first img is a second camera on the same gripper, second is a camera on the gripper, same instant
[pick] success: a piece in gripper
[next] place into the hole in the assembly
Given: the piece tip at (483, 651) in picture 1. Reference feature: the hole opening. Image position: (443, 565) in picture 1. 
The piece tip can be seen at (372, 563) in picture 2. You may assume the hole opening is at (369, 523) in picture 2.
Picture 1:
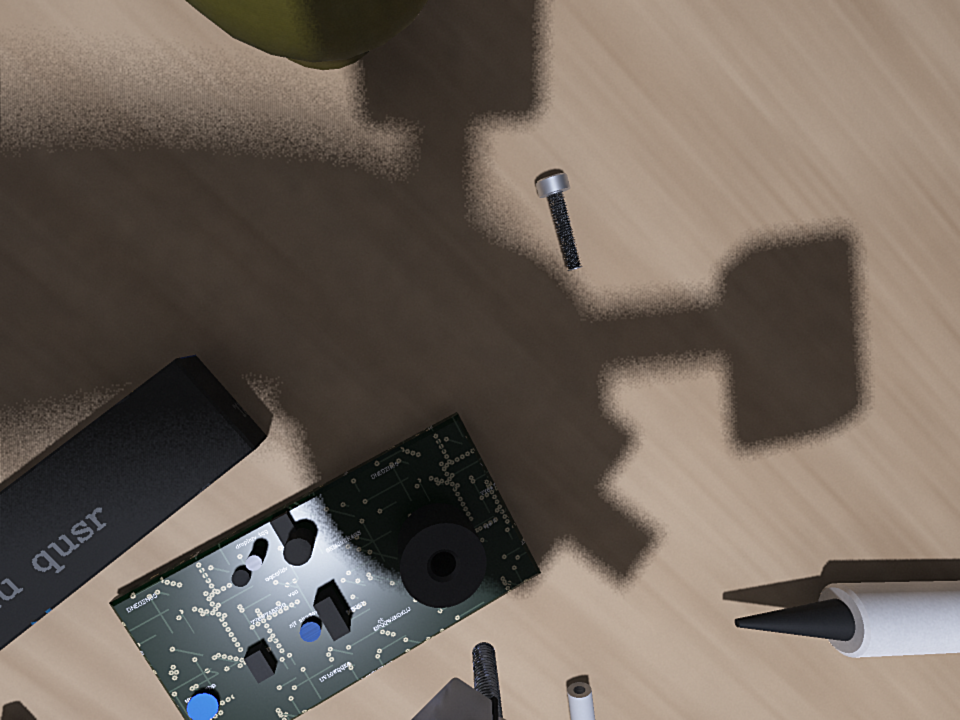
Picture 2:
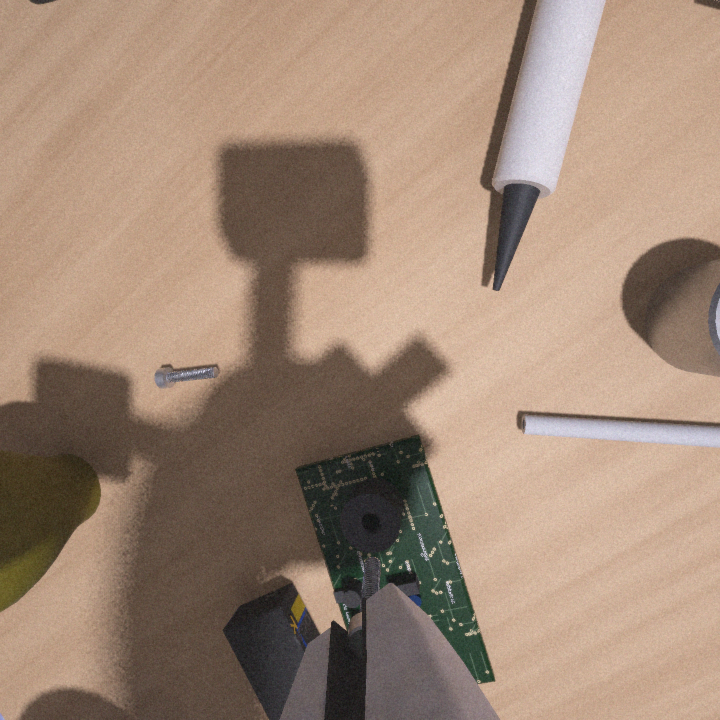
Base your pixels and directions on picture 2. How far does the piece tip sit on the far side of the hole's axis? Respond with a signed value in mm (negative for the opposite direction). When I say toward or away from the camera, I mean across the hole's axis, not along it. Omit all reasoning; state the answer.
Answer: -4.1
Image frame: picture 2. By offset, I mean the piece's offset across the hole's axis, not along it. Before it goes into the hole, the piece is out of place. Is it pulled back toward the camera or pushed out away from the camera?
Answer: Pulled back
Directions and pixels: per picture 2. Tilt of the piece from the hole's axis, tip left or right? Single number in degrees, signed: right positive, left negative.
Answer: -7.1
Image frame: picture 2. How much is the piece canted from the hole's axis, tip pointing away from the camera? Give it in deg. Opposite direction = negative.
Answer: -6.3
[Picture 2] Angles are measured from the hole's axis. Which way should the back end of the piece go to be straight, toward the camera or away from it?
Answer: Toward the camera, by 6.3°.
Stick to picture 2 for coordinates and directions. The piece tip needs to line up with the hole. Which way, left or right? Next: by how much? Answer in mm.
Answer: left, 3.7 mm
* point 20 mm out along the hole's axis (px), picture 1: (456, 611)
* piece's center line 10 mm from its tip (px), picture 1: (487, 695)
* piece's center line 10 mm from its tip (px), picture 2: (370, 595)
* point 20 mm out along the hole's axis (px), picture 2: (358, 558)
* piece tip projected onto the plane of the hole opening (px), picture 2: (385, 515)
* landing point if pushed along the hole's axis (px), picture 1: (461, 583)
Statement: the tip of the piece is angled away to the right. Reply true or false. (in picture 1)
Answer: true
